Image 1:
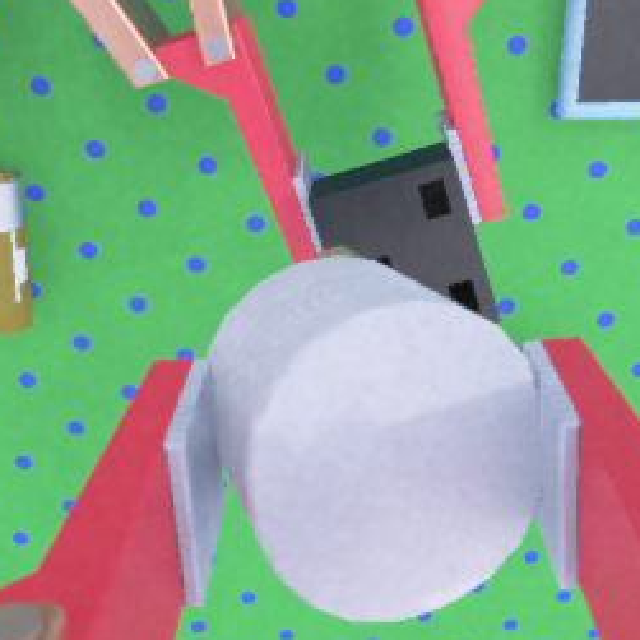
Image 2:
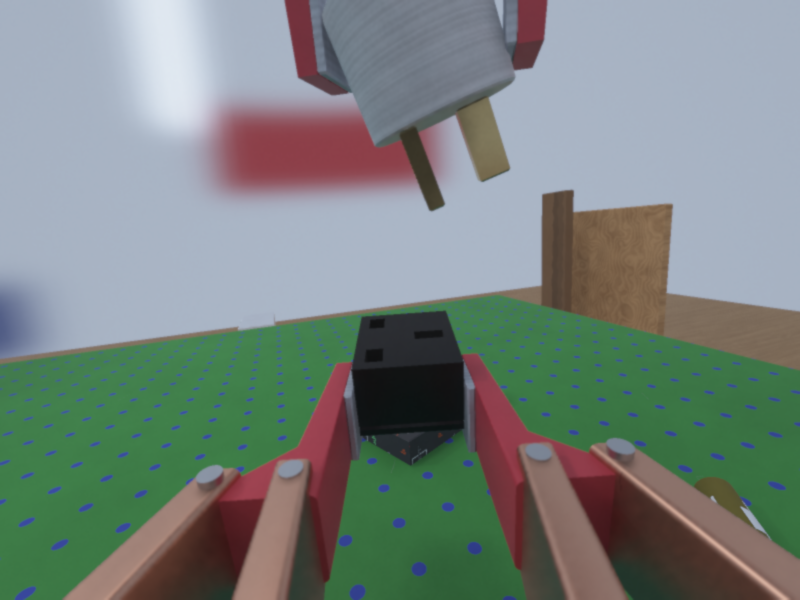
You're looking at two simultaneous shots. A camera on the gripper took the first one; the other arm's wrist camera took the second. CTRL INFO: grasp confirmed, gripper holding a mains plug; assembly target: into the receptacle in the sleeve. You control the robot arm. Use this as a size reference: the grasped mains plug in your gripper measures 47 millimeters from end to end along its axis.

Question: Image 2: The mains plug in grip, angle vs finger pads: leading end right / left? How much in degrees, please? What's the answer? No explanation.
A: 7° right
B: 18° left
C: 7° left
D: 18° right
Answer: D
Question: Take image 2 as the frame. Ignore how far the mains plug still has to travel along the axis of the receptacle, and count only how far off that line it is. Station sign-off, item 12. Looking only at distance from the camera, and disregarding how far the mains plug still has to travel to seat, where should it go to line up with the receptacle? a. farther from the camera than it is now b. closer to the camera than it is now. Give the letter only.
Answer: a
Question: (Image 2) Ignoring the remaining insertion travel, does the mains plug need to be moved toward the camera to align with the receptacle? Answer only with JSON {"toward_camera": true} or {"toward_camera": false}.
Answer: {"toward_camera": false}
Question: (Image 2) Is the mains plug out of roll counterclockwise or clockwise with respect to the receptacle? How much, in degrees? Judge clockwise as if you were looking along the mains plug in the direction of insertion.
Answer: Clockwise, 2°
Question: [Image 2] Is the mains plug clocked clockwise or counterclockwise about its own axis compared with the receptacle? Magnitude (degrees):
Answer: Clockwise, 2°
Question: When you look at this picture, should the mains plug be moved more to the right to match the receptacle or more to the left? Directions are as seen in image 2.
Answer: left
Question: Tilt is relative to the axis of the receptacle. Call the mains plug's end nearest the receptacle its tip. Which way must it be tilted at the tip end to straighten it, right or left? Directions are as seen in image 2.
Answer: left
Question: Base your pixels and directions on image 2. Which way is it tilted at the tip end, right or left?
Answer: right
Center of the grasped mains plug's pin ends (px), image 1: (296, 350)
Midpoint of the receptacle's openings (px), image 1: (405, 262)
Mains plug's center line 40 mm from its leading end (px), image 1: (384, 441)
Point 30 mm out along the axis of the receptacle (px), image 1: (413, 310)
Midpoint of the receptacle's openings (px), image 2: (405, 335)
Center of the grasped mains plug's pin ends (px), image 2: (467, 188)
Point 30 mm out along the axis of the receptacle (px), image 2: (398, 243)
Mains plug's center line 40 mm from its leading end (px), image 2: (408, 21)
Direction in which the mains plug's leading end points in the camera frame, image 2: [0.40, 0.86, 0.32]
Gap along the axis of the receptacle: 44.3 mm
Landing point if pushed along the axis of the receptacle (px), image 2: (467, 337)
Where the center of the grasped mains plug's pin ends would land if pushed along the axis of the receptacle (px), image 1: (310, 271)
